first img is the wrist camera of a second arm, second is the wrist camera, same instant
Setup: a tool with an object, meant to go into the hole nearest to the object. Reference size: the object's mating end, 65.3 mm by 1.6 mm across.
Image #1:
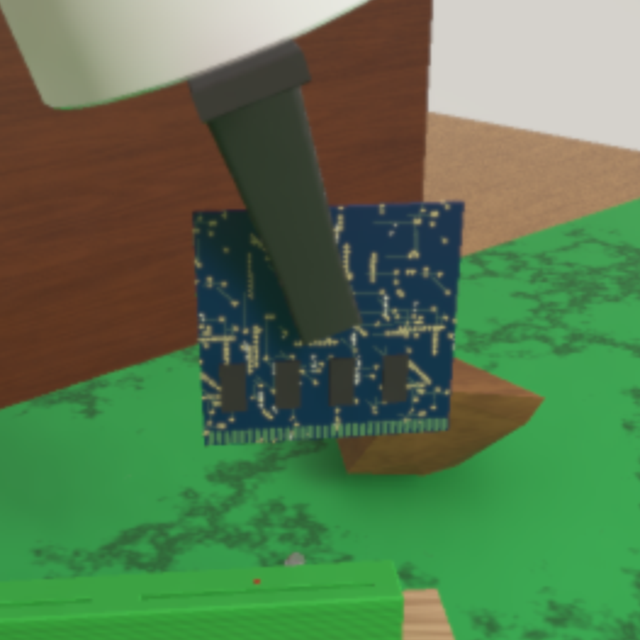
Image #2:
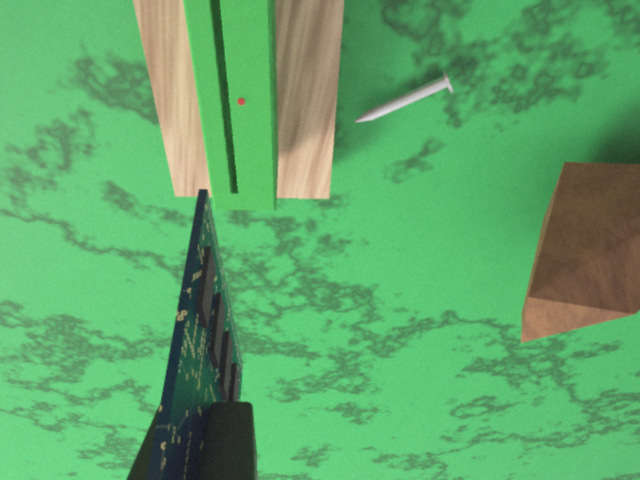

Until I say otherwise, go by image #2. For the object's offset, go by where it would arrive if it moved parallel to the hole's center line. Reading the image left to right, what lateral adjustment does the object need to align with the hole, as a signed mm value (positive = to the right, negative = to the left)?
-6.1 mm
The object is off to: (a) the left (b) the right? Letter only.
b
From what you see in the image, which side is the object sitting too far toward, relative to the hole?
The right
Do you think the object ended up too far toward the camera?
No
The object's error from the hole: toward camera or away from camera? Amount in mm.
Away from camera, 18.8 mm.
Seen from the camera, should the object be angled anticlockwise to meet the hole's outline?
No
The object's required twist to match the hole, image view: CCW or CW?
CW
